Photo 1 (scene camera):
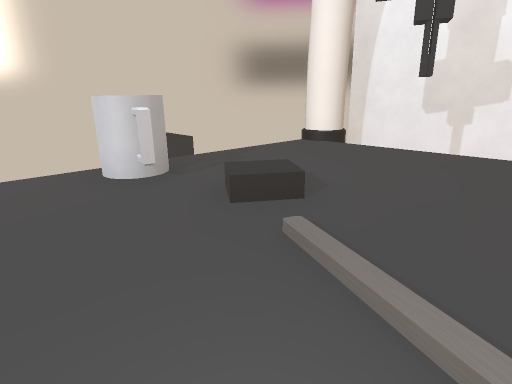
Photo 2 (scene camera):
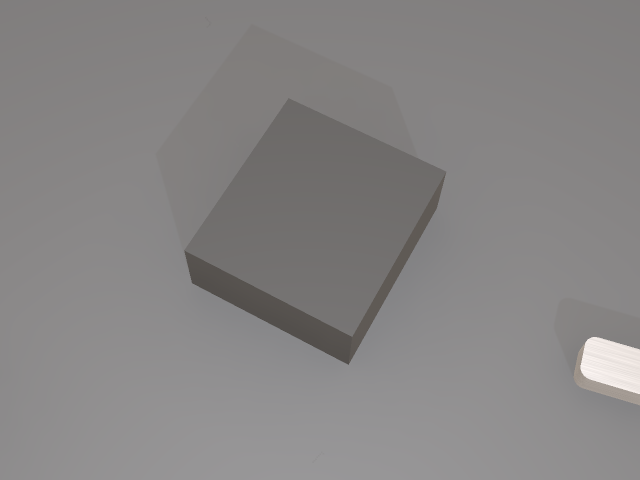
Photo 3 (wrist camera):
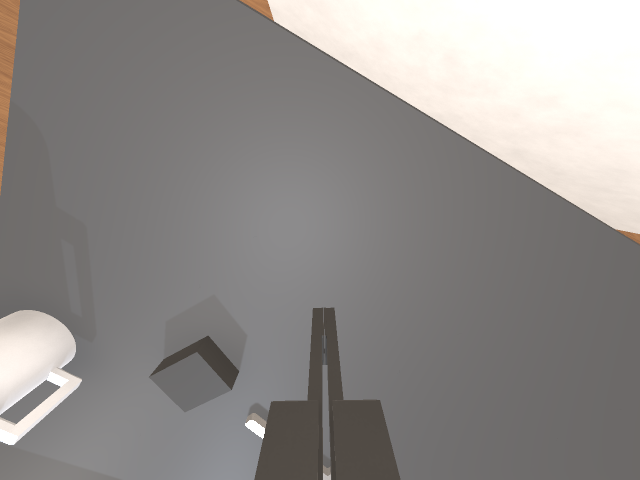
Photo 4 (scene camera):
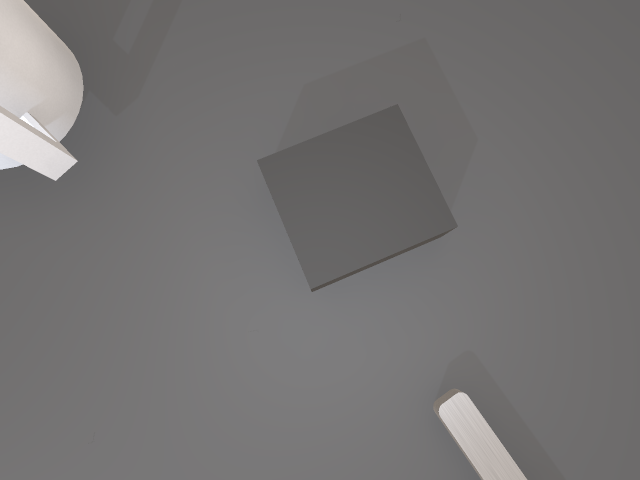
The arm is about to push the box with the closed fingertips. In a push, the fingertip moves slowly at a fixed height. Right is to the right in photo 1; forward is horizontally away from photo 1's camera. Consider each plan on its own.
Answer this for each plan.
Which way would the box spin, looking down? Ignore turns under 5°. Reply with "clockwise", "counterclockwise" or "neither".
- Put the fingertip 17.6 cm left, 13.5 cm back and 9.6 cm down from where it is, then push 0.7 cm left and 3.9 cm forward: clockwise
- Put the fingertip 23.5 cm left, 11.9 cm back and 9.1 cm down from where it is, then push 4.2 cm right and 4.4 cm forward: clockwise
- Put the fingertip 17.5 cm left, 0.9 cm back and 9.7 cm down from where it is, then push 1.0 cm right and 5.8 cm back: clockwise
